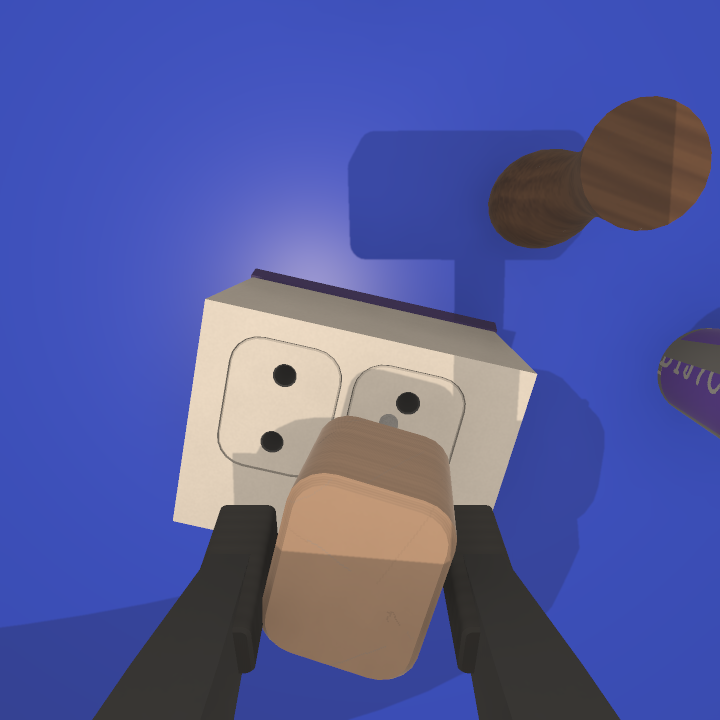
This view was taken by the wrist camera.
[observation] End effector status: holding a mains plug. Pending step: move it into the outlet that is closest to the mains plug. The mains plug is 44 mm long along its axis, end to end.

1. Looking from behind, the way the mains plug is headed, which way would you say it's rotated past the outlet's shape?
Clockwise.
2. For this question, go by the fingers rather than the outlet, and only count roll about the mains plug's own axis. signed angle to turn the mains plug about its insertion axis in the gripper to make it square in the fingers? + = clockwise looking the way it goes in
-14°
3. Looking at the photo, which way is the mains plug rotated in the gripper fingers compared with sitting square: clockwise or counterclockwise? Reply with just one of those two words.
clockwise
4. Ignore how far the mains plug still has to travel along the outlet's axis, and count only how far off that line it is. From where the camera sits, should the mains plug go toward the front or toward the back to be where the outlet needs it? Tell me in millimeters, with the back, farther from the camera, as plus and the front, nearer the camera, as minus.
+1.3 mm
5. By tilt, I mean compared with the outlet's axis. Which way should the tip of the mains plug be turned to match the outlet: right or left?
Left
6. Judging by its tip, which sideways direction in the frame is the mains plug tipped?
Right
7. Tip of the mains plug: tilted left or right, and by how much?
Right by 5°
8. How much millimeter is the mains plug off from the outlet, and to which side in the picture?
5.4 mm to the left
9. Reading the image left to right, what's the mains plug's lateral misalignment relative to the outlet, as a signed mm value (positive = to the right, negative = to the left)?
-5.4 mm
